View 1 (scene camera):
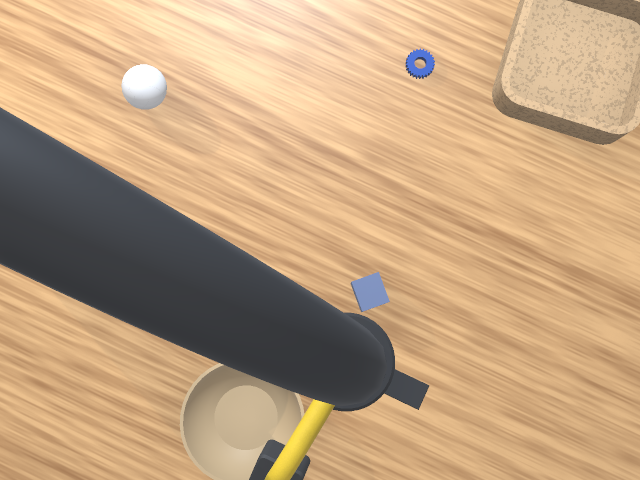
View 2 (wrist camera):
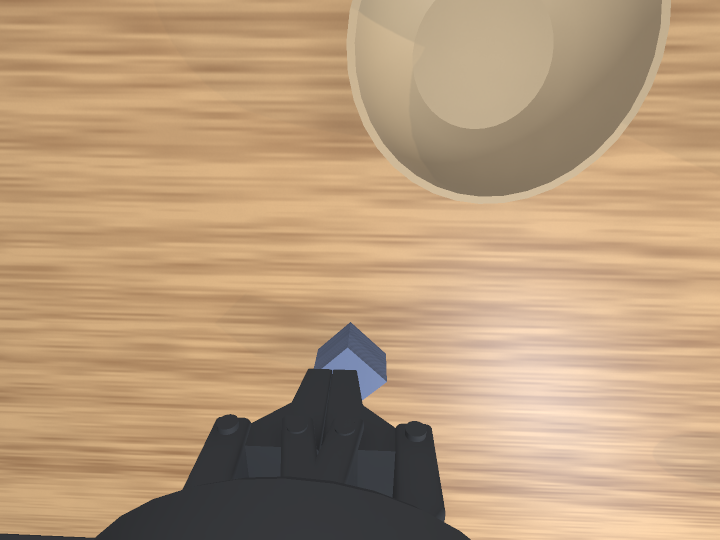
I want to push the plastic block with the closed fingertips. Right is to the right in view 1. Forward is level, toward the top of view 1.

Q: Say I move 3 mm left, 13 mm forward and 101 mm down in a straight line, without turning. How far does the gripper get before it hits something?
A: All the way
